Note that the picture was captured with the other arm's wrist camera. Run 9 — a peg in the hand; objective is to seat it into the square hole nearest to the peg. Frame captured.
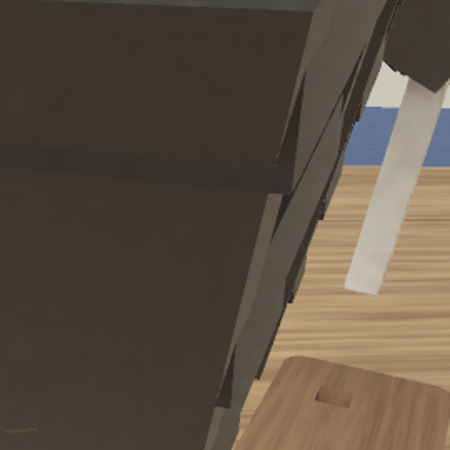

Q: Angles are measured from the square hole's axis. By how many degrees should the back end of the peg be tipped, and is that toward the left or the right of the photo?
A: 4°, toward the left.

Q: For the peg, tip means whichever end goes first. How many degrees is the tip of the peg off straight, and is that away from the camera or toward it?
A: 10°, toward the camera

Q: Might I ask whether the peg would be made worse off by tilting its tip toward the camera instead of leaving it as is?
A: Yes
